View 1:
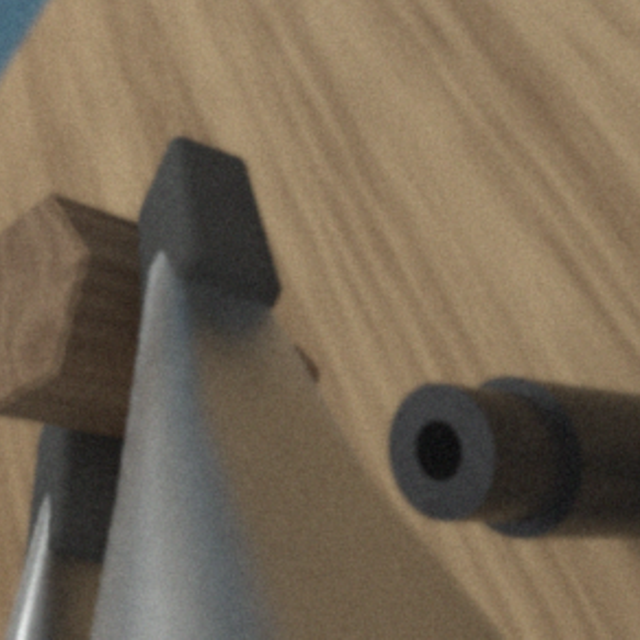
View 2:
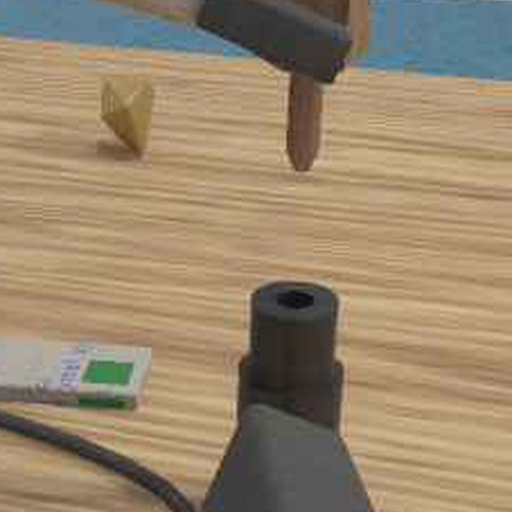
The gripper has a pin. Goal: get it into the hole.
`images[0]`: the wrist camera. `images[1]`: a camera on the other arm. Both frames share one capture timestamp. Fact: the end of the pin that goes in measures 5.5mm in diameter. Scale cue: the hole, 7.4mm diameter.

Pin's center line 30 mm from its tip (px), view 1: [80, 315]
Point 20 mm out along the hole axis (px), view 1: [321, 442]
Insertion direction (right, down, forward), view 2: [-0.01, 0.83, 0.55]
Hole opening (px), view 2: [294, 299]
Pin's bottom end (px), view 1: [309, 375]
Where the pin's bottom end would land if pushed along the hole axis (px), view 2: [292, 323]
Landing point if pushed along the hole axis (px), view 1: [483, 396]
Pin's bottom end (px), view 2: [301, 168]

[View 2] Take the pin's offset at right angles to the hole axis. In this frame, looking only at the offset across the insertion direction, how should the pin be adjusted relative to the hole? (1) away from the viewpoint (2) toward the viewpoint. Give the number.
1

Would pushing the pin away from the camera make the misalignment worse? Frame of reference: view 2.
No
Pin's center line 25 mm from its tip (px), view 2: [310, 19]

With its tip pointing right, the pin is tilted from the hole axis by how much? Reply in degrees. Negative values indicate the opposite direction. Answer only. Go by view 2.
-0.2
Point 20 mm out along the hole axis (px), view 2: [300, 197]

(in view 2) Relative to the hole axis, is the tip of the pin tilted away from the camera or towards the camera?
Away

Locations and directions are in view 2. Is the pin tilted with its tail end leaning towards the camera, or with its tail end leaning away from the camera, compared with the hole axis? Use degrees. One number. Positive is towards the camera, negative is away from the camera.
6.8
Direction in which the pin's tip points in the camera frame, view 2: [0.00, 0.76, 0.65]
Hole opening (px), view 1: [438, 450]

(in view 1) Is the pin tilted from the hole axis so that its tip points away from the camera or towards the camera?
Away

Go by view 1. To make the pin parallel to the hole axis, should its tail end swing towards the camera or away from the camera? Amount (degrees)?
Away, 4.6 degrees

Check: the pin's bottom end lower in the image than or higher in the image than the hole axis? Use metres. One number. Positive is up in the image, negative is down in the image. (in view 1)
0.0068

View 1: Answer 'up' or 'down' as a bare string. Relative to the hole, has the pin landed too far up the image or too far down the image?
up
